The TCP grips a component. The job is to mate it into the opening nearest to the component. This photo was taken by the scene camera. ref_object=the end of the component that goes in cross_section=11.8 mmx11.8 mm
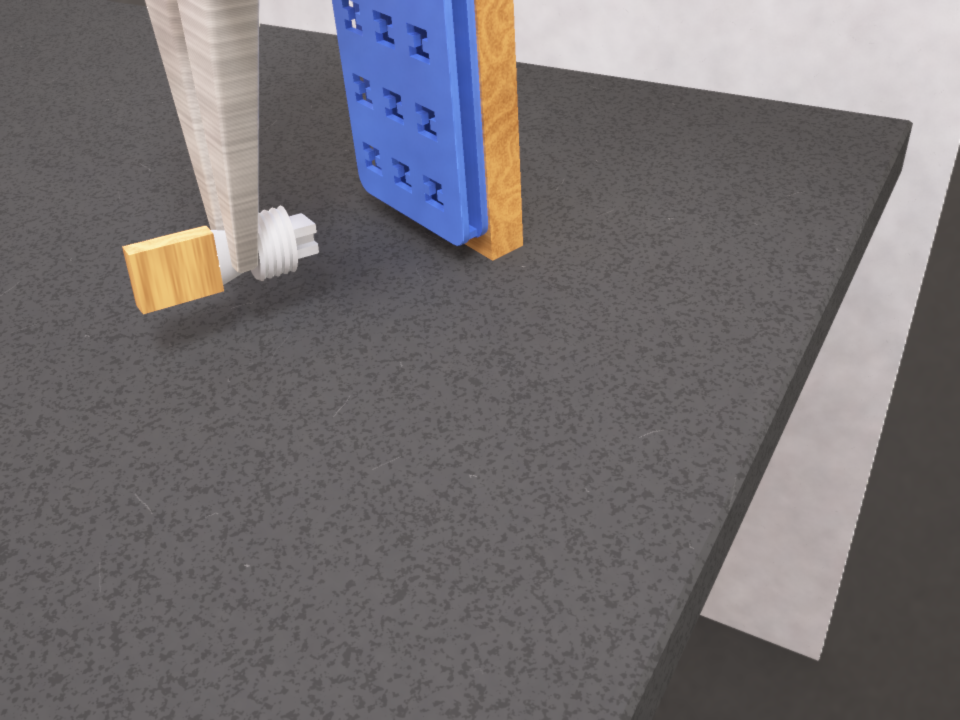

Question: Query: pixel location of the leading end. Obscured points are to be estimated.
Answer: (310, 232)
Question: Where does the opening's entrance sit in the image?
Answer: (433, 193)
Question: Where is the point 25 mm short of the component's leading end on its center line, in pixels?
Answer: (247, 250)
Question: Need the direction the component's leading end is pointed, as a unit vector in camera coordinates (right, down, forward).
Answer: [0.83, -0.31, 0.46]
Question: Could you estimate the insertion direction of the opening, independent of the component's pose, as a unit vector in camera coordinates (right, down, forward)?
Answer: [0.77, -0.43, 0.47]
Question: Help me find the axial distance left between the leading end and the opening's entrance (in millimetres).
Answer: 53.5 mm
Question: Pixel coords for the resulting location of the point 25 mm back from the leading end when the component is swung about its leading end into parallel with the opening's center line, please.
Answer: (251, 258)
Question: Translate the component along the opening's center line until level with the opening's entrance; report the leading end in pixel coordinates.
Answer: (425, 183)
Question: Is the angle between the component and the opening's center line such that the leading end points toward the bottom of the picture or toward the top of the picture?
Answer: down
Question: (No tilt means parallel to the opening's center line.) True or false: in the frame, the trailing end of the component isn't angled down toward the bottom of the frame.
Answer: True
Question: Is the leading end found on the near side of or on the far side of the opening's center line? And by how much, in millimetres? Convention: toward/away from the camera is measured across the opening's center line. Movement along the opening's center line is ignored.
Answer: far side, 2.7 mm
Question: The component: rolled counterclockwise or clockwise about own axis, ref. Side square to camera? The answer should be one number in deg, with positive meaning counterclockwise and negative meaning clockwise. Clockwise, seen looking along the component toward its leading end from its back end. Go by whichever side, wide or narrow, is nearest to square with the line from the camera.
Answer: -25.8
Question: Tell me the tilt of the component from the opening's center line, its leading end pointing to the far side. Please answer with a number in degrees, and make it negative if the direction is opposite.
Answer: -2.0
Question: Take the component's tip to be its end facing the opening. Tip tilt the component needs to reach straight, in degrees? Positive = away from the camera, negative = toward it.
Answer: +2.0°
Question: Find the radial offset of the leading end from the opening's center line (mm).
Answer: 5.4 mm
